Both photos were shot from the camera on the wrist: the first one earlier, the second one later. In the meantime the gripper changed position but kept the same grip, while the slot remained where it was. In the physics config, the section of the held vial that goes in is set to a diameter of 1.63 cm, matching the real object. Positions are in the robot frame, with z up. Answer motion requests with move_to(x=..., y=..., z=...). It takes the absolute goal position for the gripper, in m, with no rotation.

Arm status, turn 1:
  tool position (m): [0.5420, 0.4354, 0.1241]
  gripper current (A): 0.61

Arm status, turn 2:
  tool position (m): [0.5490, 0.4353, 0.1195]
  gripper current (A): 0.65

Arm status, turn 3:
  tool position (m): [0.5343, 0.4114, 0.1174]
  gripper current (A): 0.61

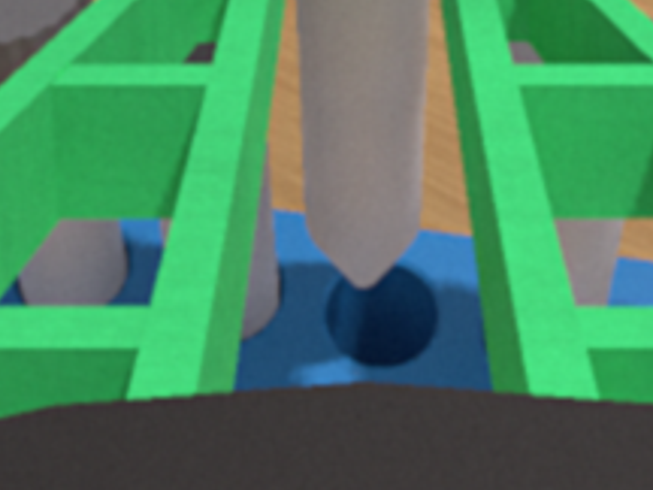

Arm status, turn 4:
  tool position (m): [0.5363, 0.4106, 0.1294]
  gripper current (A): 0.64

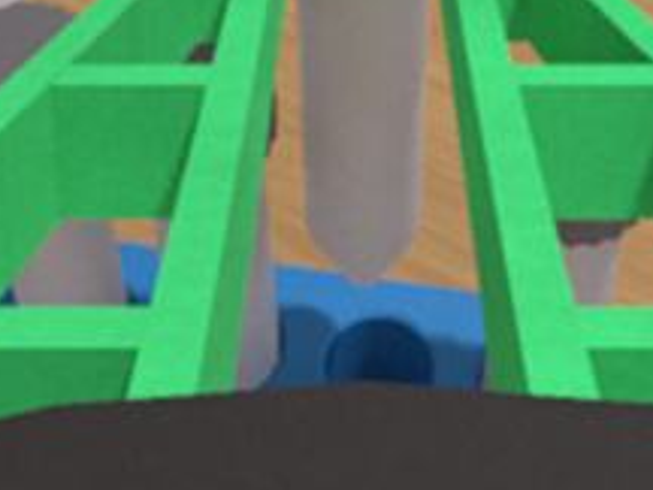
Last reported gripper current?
0.64 A
